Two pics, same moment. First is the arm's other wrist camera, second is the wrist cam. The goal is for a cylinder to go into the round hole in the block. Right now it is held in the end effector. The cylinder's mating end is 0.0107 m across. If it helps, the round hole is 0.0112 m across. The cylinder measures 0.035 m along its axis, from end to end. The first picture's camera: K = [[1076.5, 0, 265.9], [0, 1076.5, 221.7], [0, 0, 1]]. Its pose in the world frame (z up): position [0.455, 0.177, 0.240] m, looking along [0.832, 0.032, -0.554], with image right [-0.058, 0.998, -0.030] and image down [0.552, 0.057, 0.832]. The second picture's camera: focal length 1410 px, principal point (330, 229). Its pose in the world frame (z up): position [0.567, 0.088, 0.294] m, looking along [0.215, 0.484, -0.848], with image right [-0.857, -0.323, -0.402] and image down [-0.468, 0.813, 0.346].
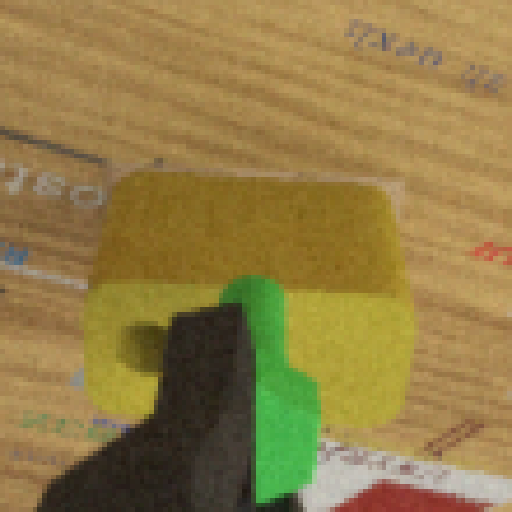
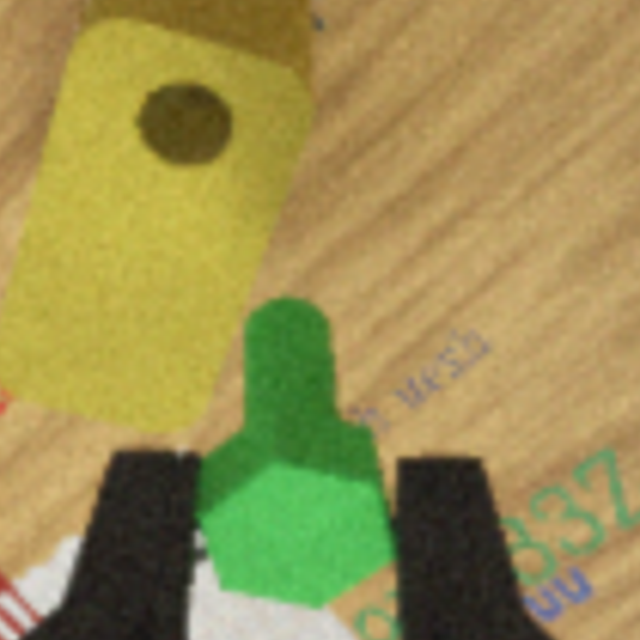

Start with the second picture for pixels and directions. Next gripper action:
Swing the cylinder's rear end 2 deg left, pivoting on its leading end. Shift the cylinder 14.1 mm left and 21.1 mm toward the camera. Then slide it straight in.
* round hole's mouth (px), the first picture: (147, 350)
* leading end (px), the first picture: (253, 304)
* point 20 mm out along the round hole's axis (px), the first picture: (134, 427)
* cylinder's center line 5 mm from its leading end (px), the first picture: (252, 321)
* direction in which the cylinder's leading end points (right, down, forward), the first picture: [0.01, -0.47, 0.88]
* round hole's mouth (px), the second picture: (185, 125)
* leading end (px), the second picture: (287, 333)
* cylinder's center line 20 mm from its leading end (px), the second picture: (293, 441)
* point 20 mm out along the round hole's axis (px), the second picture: (171, 211)
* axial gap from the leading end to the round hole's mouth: 10.8 mm
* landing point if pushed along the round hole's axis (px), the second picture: (288, 284)
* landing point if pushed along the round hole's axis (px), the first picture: (253, 266)
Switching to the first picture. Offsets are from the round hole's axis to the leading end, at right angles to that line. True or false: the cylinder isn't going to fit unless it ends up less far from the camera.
False
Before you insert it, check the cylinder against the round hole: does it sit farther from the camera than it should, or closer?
Closer
